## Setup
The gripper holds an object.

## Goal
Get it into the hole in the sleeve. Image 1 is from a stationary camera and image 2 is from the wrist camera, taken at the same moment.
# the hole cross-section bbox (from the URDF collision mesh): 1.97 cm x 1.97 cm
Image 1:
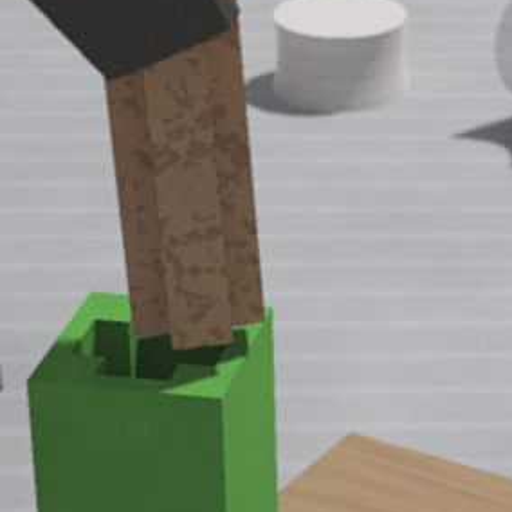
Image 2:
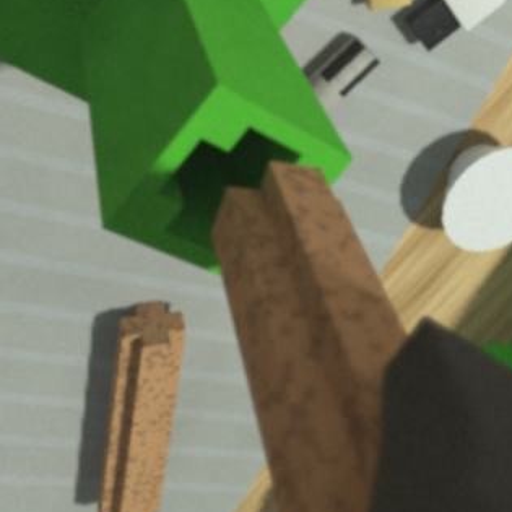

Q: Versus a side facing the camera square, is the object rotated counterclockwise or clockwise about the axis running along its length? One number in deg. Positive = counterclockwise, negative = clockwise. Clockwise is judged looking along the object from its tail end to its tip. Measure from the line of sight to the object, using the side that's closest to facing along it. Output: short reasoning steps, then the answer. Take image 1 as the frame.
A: Across its tip, its midline runs from [136, 327] to [258, 312]
Square to the camera, that would run from [136, 326] to [259, 313]
So it's rolled about 2° counterclockwise
Answer: 2

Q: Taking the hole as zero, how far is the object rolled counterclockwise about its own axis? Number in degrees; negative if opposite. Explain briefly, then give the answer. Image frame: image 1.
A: Across its tip, its midline runs from [136, 327] to [258, 312]
Matched to the hole, that would run from [139, 318] to [257, 322]
So it's rolled about 21° counterclockwise
Answer: 21

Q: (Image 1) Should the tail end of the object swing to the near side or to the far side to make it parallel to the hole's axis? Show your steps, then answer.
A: Tip at [198, 320]
30 mm back along its center line: [177, 113]
If it were straight, that would be at [188, 115]
The difference has a component of 3.0 px to the far side
At about 2.99 px/mm, that's 3.0 / 2.99 = 1.0 mm
Its tail end leans asin(1.0 / 30) = 2° that way, so its tip points to the near side
Answer: near side

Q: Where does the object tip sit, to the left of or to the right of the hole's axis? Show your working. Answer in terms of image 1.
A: Tip at [198, 320], hole at [153, 342]
Gap along the axis ≈ 3.3 mm
Pushed straight in, it lands at [199, 341]
Its miss has a component of 45.3 px right
Scale that way ≈ 7.59 px/mm
Offset = 45.3 / 7.59 = 6.0 mm
Answer: right
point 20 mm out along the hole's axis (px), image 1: [146, 208]
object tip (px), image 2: [276, 214]
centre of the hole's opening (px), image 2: [234, 192]
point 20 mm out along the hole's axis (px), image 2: [268, 289]
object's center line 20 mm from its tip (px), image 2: [311, 310]
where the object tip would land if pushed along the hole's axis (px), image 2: [270, 200]

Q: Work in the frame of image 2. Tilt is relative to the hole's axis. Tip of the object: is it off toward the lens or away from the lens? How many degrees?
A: Away from the lens, 3°

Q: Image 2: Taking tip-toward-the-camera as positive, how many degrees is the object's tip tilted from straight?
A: -3 degrees
